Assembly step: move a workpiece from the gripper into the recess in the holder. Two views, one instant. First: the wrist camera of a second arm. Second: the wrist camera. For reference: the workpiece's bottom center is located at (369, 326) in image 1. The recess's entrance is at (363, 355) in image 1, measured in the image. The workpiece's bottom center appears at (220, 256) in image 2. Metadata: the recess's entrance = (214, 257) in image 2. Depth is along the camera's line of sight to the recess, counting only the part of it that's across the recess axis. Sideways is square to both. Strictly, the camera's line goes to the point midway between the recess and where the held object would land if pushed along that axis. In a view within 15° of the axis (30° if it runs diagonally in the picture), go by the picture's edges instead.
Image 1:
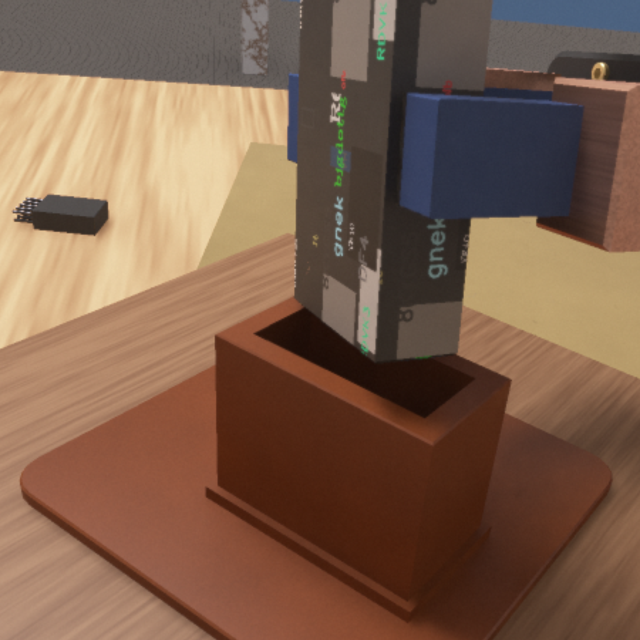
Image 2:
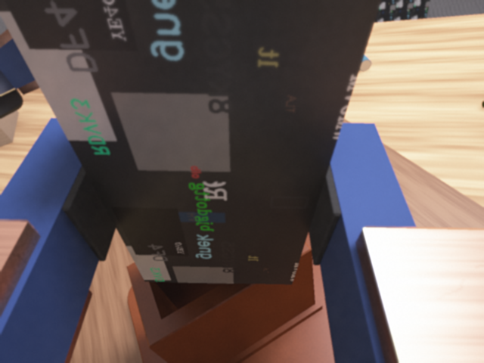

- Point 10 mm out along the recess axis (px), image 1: (367, 313)
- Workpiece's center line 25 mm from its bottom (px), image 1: (376, 207)
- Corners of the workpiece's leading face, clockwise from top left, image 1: (298, 301), (364, 297), (452, 355), (376, 363)
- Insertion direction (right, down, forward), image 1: [-0.11, 0.83, 0.55]
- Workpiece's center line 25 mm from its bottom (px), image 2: (216, 209)
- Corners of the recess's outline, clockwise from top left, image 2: (144, 270), (257, 208), (286, 245), (161, 319)
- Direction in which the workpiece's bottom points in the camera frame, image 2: [-0.01, 0.65, 0.76]
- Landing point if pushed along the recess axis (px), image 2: (224, 264)
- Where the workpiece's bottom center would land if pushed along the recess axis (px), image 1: (367, 346)
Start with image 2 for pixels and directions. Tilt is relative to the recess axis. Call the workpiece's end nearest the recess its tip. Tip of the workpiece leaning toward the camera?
No
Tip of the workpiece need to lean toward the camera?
Yes
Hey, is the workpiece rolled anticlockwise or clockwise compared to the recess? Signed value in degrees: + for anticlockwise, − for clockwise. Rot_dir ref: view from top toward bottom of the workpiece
-29
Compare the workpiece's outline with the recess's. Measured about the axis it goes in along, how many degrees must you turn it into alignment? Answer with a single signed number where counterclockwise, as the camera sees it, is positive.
+29 degrees
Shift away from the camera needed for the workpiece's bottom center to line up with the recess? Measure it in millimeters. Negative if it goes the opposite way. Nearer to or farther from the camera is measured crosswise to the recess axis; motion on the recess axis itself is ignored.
3.7
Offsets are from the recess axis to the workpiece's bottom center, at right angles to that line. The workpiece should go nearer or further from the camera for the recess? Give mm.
Further, 3.7 mm.
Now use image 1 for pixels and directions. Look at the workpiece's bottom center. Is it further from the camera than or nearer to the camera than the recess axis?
Further
